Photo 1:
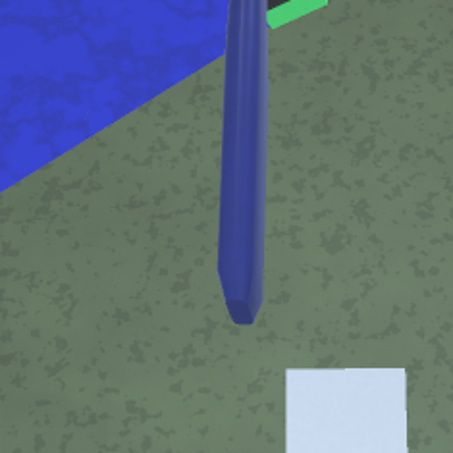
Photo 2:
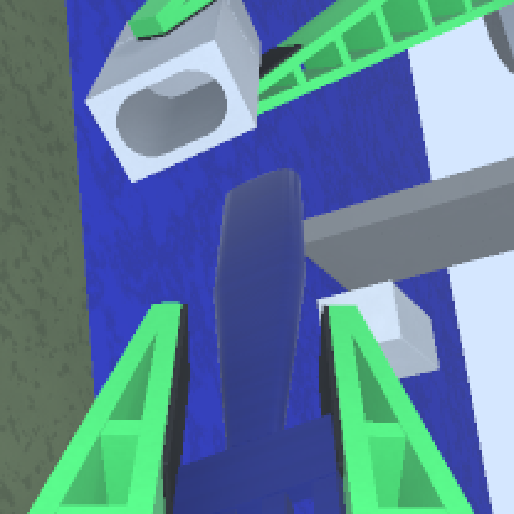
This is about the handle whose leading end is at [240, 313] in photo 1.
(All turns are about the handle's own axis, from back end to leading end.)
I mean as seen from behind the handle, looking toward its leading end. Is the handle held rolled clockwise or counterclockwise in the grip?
Counterclockwise
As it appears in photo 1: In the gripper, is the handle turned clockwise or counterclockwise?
Clockwise
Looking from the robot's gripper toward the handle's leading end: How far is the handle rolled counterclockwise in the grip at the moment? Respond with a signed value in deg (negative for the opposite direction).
+24
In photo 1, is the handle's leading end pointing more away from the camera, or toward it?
Toward
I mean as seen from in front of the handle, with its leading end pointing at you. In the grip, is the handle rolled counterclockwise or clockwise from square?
Clockwise
